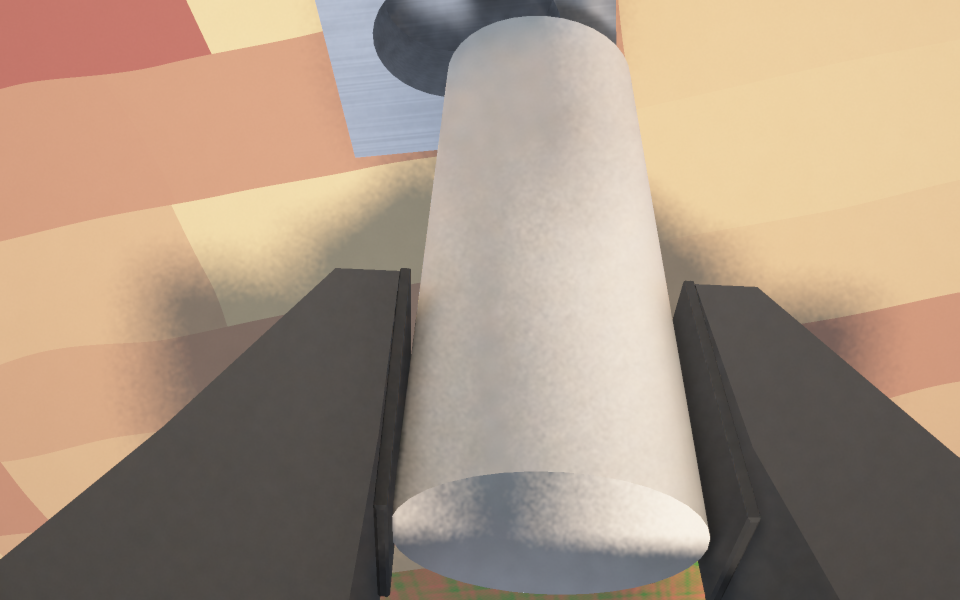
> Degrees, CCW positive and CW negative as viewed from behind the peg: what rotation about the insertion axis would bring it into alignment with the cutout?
10°
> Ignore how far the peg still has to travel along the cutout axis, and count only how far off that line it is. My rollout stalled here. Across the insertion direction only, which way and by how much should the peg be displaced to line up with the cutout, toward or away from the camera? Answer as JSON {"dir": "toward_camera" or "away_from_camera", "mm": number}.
{"dir": "toward_camera", "mm": 6.5}
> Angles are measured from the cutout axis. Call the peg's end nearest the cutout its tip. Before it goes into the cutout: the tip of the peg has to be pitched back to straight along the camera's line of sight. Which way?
Away from the lens
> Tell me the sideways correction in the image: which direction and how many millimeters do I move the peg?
Left, 10.8 mm
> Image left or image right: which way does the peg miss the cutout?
Image right
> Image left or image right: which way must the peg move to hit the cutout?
Image left
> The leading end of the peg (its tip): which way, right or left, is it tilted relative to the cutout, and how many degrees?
Right, 2°
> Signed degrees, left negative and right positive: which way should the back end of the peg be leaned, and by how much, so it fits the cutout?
+2°
